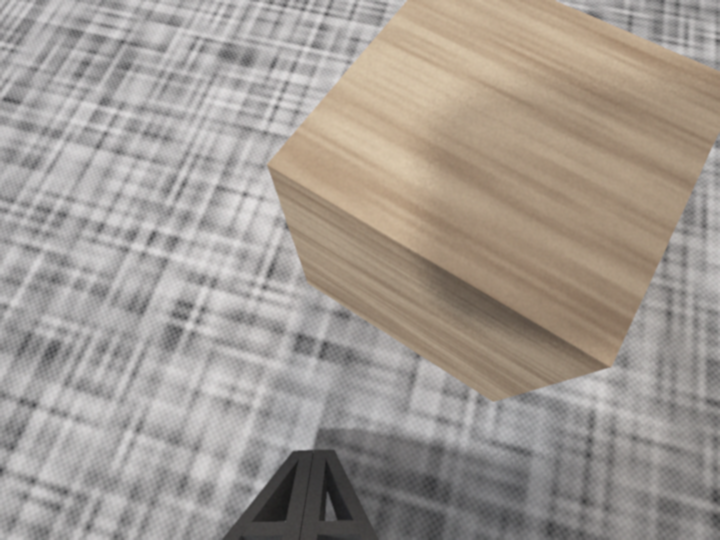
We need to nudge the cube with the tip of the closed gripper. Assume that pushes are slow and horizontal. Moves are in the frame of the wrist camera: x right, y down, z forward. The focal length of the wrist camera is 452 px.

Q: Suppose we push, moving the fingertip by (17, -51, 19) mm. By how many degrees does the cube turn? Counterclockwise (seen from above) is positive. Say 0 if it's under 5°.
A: -23
